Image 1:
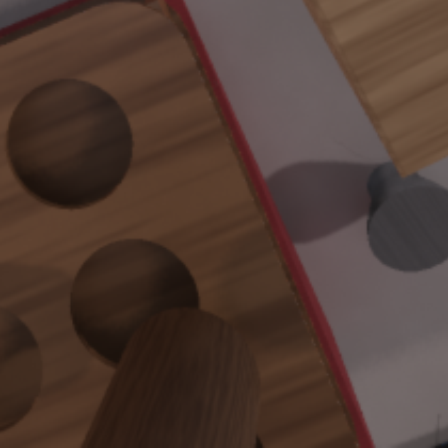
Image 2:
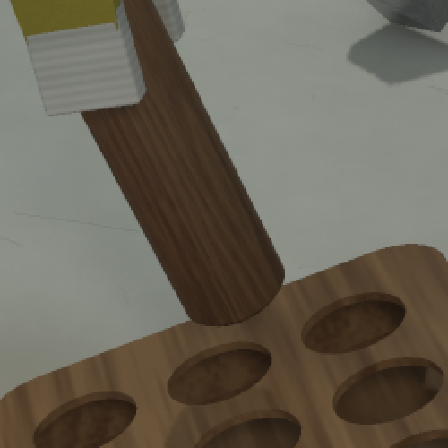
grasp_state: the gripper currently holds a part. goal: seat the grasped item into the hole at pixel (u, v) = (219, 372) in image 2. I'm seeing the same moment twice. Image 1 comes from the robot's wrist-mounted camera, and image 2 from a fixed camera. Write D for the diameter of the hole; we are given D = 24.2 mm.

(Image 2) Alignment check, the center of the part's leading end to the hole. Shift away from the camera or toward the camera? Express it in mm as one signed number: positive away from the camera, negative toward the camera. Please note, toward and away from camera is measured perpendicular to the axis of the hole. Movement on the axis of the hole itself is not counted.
-7.1

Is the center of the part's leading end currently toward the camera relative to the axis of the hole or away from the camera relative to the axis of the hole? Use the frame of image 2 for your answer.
Away

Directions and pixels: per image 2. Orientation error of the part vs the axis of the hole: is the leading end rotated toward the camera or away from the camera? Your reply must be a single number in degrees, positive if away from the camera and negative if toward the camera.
5

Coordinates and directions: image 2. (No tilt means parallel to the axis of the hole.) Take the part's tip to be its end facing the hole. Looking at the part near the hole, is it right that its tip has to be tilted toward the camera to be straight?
Yes

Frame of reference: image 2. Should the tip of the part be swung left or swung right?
It should be swung left.

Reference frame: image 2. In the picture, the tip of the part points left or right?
right

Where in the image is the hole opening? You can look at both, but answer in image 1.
(134, 305)

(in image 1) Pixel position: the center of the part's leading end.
(190, 377)

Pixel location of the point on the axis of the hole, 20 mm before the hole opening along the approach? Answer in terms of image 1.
(128, 357)

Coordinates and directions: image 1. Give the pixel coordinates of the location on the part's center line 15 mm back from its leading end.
(179, 417)

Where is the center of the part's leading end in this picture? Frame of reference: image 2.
(238, 295)

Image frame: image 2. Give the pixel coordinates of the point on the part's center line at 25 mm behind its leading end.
(193, 209)

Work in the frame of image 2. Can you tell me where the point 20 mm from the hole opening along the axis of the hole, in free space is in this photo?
(191, 297)

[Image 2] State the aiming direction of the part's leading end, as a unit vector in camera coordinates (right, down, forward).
[0.39, 0.77, 0.51]

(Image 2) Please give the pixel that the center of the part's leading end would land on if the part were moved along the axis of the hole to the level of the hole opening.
(255, 343)

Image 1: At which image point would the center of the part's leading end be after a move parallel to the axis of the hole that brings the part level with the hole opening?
(190, 342)

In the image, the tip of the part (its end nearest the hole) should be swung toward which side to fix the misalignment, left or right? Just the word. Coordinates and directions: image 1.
left

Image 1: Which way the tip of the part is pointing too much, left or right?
It points too much to the right.
